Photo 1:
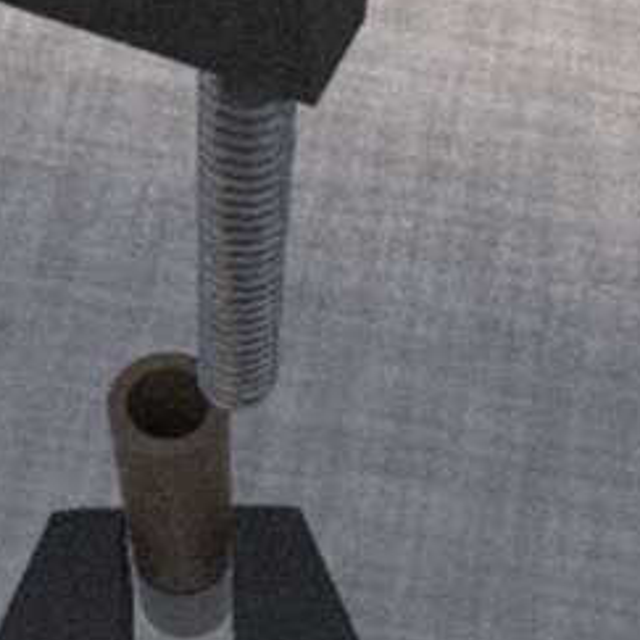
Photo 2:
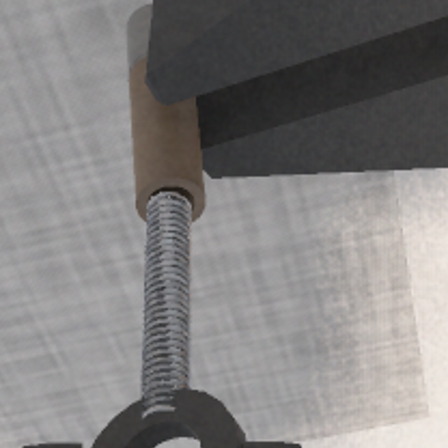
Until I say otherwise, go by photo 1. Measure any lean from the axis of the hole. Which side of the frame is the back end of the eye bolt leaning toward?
Right
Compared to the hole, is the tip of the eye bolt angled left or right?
Left.
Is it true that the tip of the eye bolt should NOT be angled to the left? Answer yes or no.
yes
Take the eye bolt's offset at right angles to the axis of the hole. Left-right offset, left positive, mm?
-5 mm
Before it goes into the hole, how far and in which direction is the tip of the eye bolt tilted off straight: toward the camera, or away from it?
3° toward the camera
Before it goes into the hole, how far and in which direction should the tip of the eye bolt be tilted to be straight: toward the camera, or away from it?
3° away from the camera
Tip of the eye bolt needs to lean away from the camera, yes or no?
Yes
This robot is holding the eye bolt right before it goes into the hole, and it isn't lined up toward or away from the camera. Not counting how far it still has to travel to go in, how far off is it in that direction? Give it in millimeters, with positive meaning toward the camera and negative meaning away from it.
+2 mm
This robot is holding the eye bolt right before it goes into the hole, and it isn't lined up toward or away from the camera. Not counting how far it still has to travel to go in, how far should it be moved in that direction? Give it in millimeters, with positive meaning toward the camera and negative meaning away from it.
-2 mm
